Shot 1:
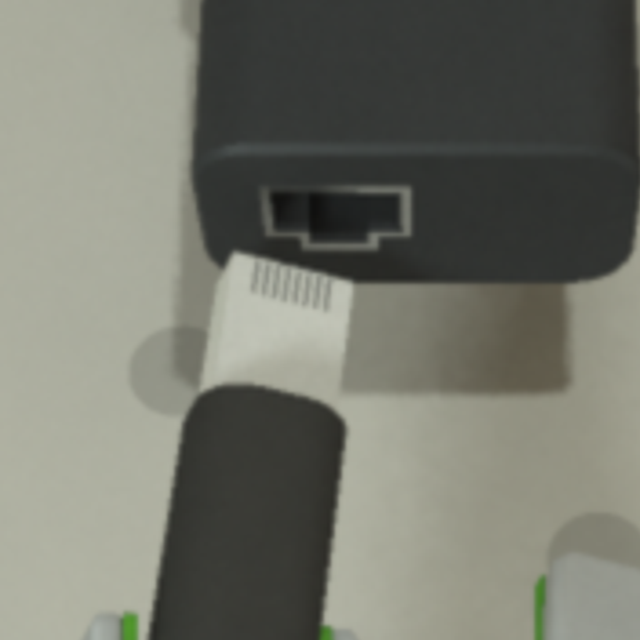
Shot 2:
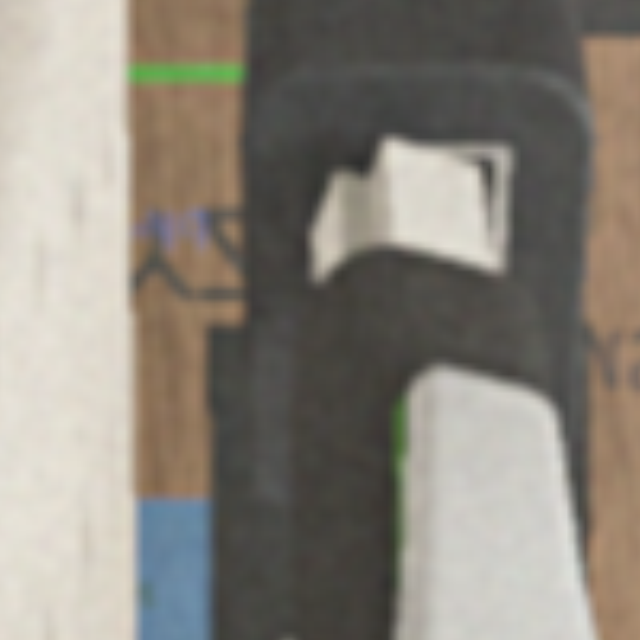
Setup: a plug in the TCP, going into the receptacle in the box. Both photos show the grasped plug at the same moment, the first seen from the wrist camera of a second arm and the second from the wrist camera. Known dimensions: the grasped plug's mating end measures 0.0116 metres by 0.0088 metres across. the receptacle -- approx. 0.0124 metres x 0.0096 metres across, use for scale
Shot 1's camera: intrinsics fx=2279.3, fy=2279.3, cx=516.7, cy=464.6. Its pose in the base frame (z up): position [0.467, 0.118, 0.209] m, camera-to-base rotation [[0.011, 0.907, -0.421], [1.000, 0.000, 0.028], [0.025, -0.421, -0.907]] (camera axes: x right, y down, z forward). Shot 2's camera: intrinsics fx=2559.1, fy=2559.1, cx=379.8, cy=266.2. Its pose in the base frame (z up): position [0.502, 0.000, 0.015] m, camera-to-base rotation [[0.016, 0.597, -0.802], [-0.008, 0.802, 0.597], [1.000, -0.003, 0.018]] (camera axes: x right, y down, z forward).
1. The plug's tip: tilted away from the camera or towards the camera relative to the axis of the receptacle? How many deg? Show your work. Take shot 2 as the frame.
Tip at (402, 222)
10 mm back along its center line: (410, 300)
If it were straight, that would be at (406, 312)
The difference has a component of 11.0 px towards the camera
At about 12.22 px/mm, that's 11.0 / 12.22 = 0.9 mm
Its rear end leans asin(0.9 / 10) = 5° that way, so its tip points away from the camera
Answer: 5° away

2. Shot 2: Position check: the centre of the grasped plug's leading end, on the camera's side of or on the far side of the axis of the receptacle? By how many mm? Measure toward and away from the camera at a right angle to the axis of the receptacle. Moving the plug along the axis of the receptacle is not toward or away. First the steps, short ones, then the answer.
Shot 2: tip at (402, 222), receptacle at (441, 229)
Shot 1: tip at (285, 281), receptacle at (336, 211)
Let g be the gap along the axis, d the offset away from shot 2's camera, and s the offset to the right in shot 2
s ≈ -2.6 mm
In shot 2 it looks -0.6 mm out along the axis: 0.59 g + 0.81 d + 0.01 s = -0.6
In shot 1 it looks 6.7 mm out along the axis: 0.86 g - 0.06 d - 0.51 s = 6.7
Solving: g = 5.9 mm, d = -5.0 mm
Answer: 5.0 mm to the camera's side

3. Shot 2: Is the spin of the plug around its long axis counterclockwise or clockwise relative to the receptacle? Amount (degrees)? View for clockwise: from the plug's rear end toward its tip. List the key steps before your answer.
Across its tip, its midline runs from (341, 204) to (463, 239)
Matched to the receptacle, that would run from (338, 223) to (467, 221)
So it's rolled about 19° clockwise
Answer: 19° clockwise
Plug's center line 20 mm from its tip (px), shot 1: (257, 471)
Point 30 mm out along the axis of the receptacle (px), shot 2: (458, 514)
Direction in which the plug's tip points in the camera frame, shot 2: [-0.04, -0.52, 0.85]
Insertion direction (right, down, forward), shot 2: [-0.02, -0.60, 0.80]
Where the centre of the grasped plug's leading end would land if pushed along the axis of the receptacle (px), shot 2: (400, 172)
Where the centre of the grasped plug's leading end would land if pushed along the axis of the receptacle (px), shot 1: (287, 227)
